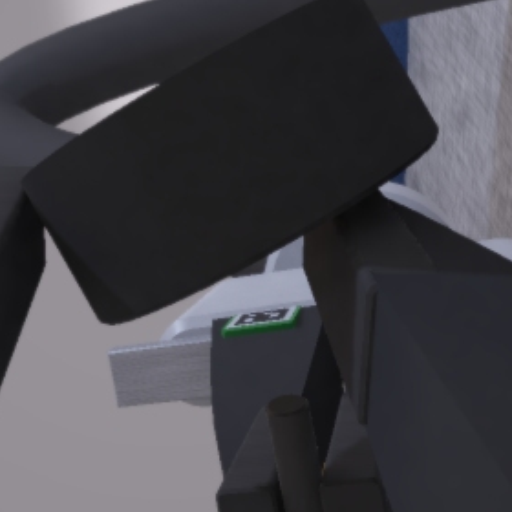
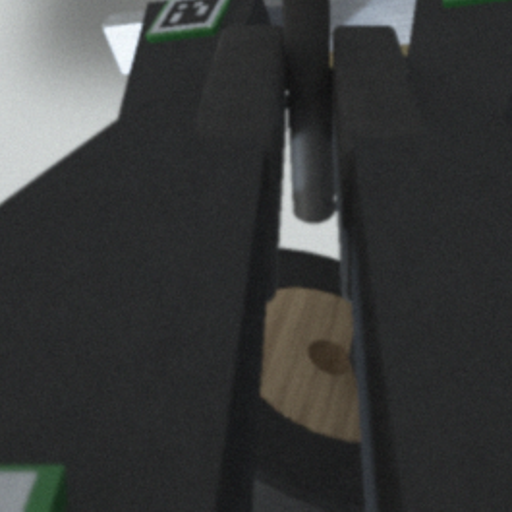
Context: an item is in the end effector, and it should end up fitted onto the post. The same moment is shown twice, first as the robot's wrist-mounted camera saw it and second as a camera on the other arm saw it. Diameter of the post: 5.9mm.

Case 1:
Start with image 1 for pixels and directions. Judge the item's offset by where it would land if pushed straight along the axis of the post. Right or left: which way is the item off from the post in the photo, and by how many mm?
Right, 2 mm

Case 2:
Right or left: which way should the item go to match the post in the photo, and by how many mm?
Left, 2 mm

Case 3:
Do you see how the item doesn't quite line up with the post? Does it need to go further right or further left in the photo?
It needs to go further left.

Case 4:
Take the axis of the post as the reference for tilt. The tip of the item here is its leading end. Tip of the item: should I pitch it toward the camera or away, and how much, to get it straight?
Away, 9°

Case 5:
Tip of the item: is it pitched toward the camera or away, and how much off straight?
Toward, 9°

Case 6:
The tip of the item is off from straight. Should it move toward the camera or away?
away

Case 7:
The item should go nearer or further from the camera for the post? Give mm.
Nearer, 2 mm.

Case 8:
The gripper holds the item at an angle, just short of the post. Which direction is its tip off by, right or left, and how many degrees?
Right, 19 degrees

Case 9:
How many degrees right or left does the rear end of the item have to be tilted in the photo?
19° right.

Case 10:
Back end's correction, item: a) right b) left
a
